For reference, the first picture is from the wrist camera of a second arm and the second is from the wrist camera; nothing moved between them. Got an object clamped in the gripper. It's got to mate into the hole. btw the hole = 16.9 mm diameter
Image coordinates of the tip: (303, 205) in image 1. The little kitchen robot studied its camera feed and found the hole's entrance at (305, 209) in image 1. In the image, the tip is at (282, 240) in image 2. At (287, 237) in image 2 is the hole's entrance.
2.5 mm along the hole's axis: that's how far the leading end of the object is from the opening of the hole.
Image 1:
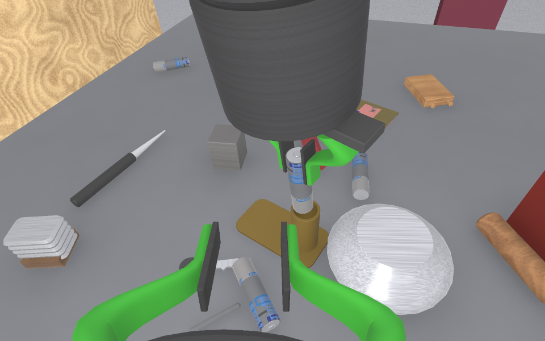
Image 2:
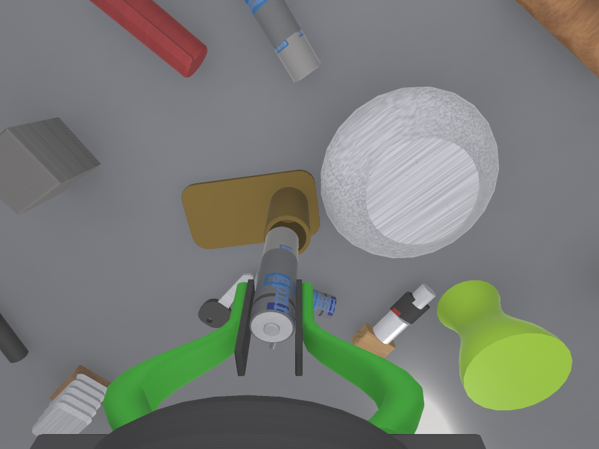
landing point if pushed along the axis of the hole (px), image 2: (282, 237)
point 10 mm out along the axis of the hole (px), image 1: (305, 199)
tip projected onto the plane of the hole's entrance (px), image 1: (302, 207)
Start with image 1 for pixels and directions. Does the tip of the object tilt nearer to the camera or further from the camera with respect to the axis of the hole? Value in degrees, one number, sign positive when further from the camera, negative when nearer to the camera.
3
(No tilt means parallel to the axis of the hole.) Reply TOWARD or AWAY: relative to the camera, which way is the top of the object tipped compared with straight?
TOWARD
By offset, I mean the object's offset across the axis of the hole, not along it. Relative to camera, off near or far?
Far
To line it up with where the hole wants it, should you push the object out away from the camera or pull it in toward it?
Pull in
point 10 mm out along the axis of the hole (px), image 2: (286, 248)
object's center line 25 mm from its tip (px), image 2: (277, 276)
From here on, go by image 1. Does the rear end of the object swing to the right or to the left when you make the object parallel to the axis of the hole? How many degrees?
5° right
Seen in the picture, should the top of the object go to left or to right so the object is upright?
right
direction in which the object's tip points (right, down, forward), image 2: [0.02, -0.50, 0.87]
